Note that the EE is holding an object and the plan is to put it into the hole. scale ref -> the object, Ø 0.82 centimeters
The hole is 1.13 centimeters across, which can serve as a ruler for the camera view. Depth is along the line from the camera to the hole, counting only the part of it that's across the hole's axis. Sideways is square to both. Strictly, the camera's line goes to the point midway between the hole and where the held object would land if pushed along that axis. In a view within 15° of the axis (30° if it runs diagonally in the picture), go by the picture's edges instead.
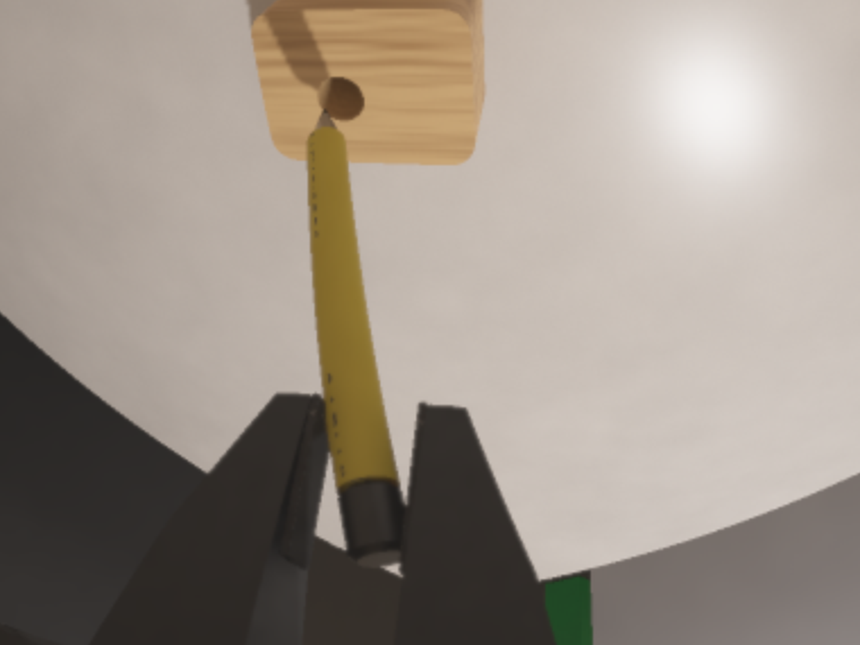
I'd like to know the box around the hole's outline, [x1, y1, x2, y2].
[317, 76, 364, 120]
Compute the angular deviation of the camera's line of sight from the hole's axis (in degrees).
33
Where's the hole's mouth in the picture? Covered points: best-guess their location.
(340, 99)
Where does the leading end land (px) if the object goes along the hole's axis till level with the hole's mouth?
(330, 101)
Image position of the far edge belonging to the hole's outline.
(329, 116)
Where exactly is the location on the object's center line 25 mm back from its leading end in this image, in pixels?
(328, 181)
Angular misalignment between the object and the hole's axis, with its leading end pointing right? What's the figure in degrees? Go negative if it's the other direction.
-18
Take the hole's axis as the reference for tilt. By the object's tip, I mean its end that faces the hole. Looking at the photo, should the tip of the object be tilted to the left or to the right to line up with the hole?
To the right.
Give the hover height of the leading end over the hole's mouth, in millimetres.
4
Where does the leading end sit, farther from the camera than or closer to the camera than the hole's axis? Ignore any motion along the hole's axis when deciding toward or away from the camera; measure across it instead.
farther
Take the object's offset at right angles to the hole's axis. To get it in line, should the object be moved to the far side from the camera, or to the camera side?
To the camera side, 2 mm.
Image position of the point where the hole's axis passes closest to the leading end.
(335, 107)
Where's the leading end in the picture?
(324, 110)
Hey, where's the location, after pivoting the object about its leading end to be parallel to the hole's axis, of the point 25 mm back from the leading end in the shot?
(285, 173)
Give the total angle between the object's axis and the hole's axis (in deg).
19
